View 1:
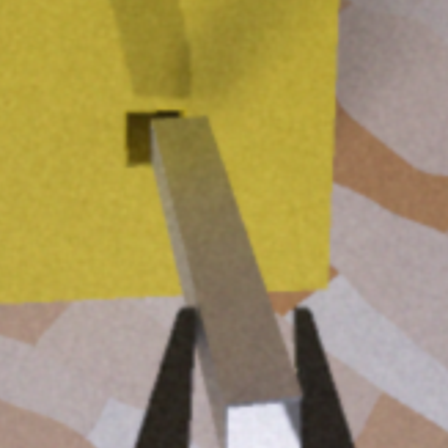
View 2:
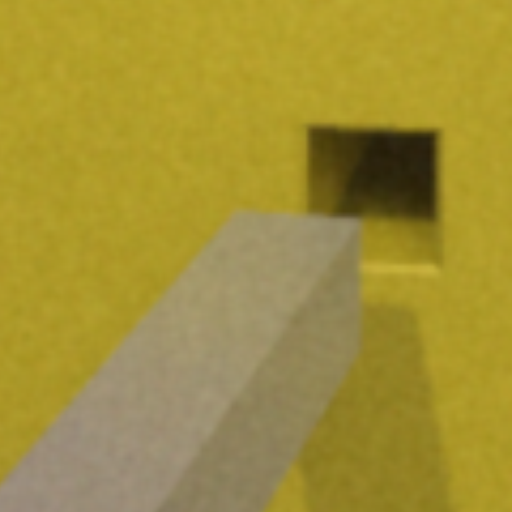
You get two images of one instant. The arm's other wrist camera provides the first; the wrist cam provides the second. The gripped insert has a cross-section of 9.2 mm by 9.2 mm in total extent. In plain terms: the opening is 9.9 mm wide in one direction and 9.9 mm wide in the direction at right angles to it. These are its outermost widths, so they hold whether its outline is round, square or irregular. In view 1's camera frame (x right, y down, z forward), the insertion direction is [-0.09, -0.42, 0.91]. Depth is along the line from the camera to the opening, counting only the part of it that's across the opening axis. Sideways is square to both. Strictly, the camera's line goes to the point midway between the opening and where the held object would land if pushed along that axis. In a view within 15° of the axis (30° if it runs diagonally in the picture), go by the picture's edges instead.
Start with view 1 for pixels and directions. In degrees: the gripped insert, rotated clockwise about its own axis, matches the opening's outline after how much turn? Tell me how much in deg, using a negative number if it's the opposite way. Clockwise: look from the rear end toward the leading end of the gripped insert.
0
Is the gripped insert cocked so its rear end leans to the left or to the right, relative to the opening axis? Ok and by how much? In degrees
Right, 4°
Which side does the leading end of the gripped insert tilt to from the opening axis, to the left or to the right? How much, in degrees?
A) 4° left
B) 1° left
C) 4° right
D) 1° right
A
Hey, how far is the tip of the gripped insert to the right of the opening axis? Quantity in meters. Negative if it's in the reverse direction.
0.004
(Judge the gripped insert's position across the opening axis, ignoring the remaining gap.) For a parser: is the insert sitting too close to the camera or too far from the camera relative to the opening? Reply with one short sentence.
It is too close to the camera.
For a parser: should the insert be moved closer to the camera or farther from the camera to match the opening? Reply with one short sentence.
It should be moved farther from the camera.
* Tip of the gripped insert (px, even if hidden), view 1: (179, 141)
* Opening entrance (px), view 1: (155, 138)
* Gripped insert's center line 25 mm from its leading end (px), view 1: (200, 215)
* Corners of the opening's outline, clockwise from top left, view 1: (126, 112), (184, 110), (185, 162), (127, 164)
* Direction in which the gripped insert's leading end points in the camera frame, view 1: [-0.17, -0.41, 0.90]
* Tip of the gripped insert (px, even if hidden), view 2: (299, 277)
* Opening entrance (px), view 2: (370, 199)
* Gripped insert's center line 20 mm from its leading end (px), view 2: (208, 404)
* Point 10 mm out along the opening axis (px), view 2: (345, 250)
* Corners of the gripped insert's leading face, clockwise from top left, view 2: (243, 214), (356, 222), (356, 340), (243, 331)
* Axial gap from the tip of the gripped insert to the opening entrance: 0.008 m
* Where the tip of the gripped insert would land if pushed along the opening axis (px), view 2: (321, 236)
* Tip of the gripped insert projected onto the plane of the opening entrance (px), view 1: (177, 121)
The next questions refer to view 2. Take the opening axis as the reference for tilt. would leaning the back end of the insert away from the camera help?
no
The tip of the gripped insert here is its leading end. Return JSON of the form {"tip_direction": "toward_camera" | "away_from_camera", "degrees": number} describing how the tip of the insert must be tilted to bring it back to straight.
{"tip_direction": "away_from_camera", "degrees": 2}
